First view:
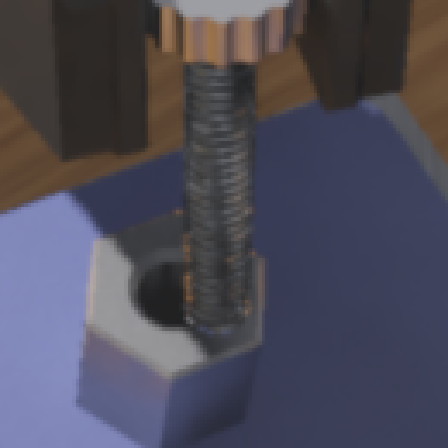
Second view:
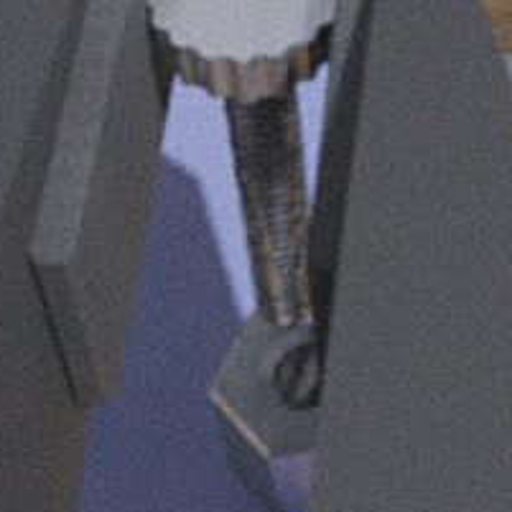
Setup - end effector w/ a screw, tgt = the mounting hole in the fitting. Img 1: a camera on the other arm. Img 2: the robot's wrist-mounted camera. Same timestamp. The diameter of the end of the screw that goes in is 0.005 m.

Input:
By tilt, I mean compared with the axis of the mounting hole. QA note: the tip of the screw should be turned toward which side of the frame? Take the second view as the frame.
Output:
Right
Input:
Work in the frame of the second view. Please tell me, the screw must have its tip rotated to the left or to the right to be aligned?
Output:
To the right.
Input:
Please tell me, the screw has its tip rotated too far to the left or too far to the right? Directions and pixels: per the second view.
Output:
Too far to the left.
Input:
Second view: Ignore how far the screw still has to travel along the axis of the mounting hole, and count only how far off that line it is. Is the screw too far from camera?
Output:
Yes
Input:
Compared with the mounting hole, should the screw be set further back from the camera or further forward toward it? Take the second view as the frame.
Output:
Further forward
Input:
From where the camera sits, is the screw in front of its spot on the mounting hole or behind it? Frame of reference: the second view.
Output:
behind
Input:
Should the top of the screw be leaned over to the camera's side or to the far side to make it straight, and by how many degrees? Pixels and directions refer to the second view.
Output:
To the far side, 5.4 degrees.
